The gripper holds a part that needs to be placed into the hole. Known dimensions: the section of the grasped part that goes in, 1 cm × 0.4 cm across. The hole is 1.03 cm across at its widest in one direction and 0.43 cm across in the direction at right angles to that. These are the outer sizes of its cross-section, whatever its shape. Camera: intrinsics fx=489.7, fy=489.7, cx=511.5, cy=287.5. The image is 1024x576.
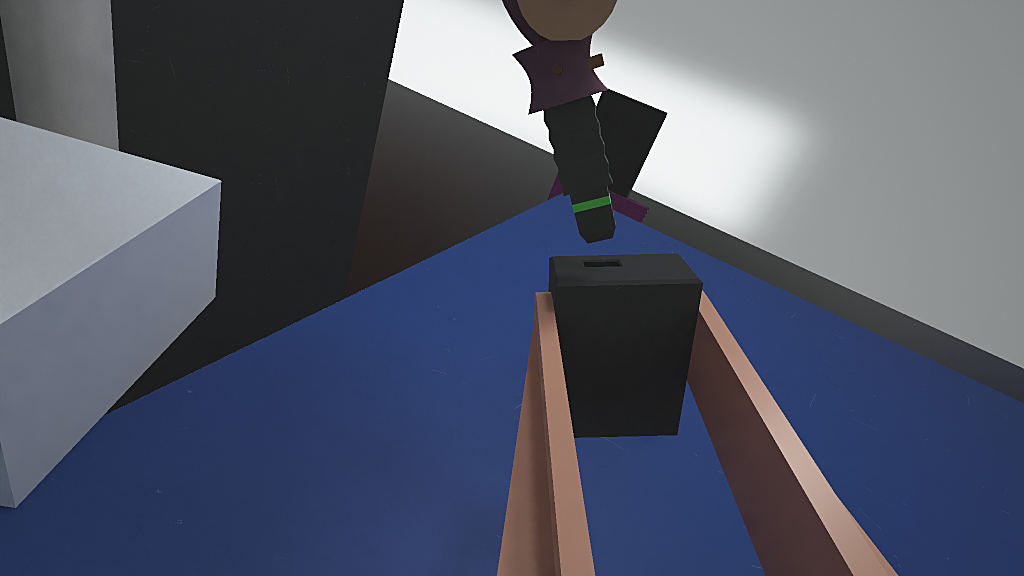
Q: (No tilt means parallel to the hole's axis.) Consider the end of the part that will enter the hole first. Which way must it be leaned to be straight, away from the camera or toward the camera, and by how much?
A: Away from the camera, 5°
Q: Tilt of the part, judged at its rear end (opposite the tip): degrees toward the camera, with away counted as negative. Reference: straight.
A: -5°
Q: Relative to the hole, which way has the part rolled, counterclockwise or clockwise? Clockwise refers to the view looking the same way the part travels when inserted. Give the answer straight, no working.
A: clockwise
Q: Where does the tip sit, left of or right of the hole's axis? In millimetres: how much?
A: left, 1 mm
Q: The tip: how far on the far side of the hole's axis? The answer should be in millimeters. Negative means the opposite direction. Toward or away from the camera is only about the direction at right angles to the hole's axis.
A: -5
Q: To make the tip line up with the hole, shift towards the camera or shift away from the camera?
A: away
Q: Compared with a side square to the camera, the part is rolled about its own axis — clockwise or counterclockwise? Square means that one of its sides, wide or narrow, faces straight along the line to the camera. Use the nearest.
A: clockwise
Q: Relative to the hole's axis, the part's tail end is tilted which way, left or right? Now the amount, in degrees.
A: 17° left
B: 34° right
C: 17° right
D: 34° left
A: A
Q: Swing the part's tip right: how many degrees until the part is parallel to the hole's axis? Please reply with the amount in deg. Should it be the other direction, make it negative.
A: -17
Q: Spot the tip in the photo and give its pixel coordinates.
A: [600, 239]
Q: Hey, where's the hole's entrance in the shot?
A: [601, 263]
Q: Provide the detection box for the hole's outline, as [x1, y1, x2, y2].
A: [583, 259, 620, 266]
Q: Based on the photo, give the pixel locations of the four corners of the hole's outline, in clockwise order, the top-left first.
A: [583, 260], [617, 259], [620, 265], [585, 266]
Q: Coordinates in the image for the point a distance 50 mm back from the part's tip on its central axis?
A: [554, 49]
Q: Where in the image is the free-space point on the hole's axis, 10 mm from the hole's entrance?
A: [603, 231]
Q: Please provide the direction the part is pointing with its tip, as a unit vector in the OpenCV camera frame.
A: [0.28, 0.91, 0.30]
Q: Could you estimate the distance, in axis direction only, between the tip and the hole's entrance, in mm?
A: 9 mm
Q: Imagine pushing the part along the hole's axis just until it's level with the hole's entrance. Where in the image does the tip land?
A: [598, 269]
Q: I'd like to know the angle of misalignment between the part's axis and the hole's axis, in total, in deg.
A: 17°
